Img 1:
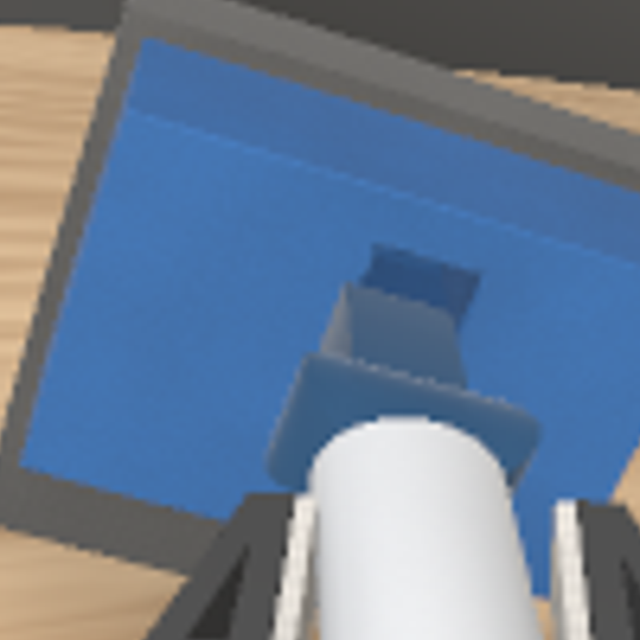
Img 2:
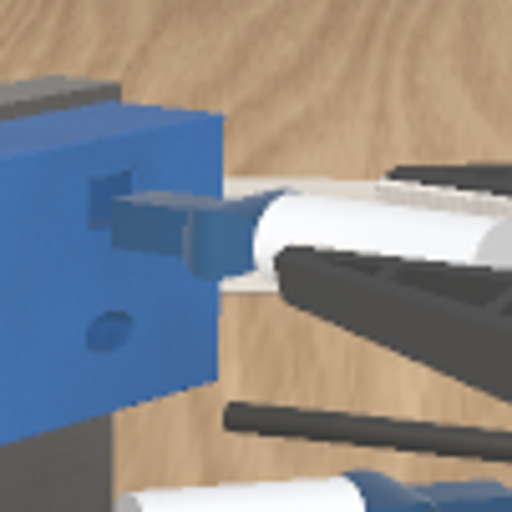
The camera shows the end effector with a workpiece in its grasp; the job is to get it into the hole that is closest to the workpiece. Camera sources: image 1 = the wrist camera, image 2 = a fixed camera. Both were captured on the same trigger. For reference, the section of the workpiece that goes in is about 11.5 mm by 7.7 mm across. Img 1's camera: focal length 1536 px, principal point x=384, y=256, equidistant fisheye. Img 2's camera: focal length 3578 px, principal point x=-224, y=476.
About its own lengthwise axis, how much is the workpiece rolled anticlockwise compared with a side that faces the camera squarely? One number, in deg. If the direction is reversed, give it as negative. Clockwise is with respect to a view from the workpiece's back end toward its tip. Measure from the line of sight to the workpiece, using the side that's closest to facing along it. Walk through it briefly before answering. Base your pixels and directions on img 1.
Across its tip, its midline runs from x=334, y=312 to x=434, y=340
Square to the camera, that would run from x=332, y=334 to x=437, y=318
So it's rolled about 27° clockwise
=> -27

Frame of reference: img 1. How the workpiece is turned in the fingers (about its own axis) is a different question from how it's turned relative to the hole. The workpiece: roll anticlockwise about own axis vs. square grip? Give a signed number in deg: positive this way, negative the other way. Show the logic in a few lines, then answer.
Across its tip, its midline runs from x=334, y=312 to x=434, y=340
Square in the fingers, that would run from x=331, y=328 to x=438, y=324
So it's rolled about 20° clockwise
=> -20

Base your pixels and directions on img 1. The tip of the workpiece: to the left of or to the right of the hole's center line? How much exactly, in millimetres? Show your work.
Tip at x=385, y=326, hole at x=418, y=294
Gap along the axis ≈ 6.3 mm
Pushed straight in, it lands at x=380, y=297
Its miss has a component of 37.3 px to the left
Scale that way ≈ 9.44 px/mm
Offset = 37.3 / 9.44 = 4.0 mm
=> 4.0 mm left

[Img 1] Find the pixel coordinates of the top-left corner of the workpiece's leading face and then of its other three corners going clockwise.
x=346, y=281, x=447, y=310, x=422, y=369, x=322, y=341

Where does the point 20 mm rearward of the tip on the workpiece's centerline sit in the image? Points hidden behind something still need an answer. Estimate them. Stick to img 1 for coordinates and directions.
x=401, y=434

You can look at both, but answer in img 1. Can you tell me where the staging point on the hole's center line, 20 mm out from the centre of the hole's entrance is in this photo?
x=437, y=394

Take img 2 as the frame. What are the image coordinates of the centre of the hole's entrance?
x=112, y=201

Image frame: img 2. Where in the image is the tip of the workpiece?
x=131, y=218

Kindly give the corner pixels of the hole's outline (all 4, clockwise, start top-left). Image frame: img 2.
x=90, y=181, x=134, y=172, x=133, y=220, x=89, y=231

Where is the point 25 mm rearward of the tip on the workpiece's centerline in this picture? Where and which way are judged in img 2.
x=266, y=236

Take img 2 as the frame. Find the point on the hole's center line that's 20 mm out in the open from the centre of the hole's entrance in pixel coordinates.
x=217, y=215

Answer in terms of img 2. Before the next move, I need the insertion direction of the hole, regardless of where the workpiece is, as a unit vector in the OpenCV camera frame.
[-0.76, -0.16, 0.64]

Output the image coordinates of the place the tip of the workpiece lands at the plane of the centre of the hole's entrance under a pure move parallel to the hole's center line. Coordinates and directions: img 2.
x=98, y=213
